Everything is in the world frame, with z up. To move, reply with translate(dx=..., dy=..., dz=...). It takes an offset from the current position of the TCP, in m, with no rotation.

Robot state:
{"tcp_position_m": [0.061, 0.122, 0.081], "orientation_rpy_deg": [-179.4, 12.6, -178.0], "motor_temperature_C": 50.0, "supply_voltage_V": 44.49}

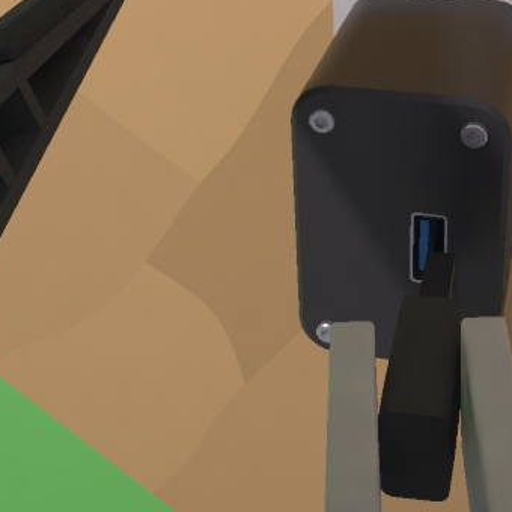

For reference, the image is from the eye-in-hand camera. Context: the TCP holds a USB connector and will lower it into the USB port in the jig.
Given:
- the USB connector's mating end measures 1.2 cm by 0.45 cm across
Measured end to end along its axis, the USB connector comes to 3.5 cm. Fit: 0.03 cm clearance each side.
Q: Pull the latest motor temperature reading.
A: 50.0 C

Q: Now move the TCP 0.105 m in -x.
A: translate(dx=-0.105, dy=0.000, dz=0.000)
